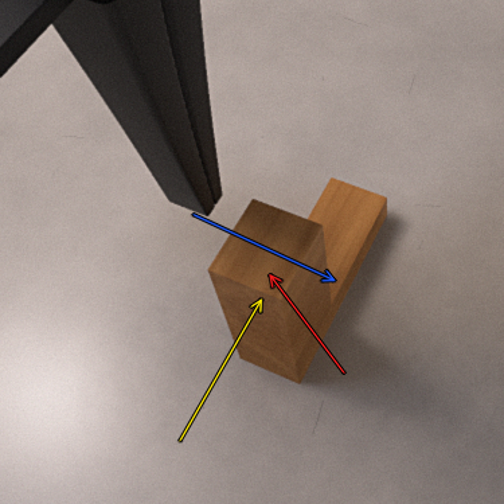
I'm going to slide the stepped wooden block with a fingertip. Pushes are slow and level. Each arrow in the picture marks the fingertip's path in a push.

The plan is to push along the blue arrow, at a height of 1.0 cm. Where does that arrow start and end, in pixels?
From [193, 214] to [334, 280]

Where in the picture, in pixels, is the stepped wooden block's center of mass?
[293, 282]

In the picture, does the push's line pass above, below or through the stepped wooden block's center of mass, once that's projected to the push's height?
Above it

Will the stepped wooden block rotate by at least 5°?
Yes.
